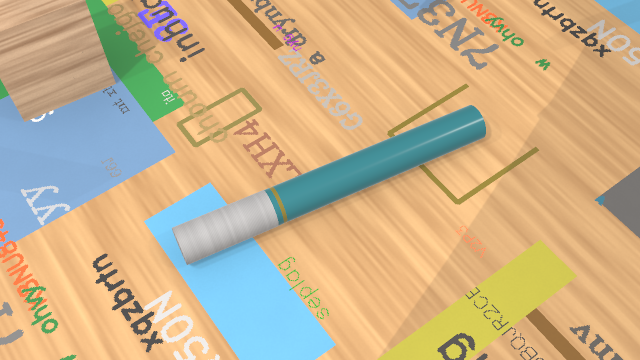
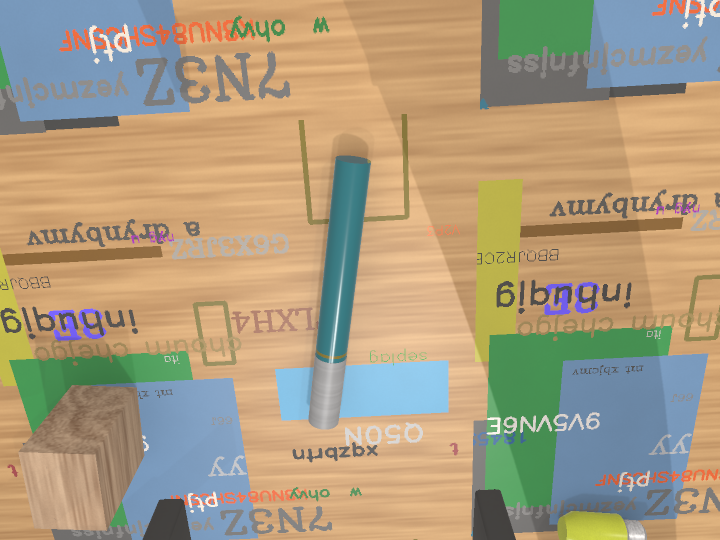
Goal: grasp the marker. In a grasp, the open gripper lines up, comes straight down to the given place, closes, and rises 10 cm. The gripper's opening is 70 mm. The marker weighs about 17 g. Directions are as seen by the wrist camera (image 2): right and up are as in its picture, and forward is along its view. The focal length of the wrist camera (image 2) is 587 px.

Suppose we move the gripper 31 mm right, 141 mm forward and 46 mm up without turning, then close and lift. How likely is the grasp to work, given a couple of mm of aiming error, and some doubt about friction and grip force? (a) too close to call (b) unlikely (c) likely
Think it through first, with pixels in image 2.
Open fingertips: (338, 306) and (481, 301)
Their height above the table: 8 mm
Way in: a finger hits the marker at (334, 330).
Answer: b

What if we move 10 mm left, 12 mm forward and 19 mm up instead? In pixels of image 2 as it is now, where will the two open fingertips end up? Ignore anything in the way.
(167, 434) and (427, 426)

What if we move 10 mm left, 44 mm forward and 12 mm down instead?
(198, 503) and (414, 497)

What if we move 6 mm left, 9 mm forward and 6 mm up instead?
(179, 490) and (444, 482)
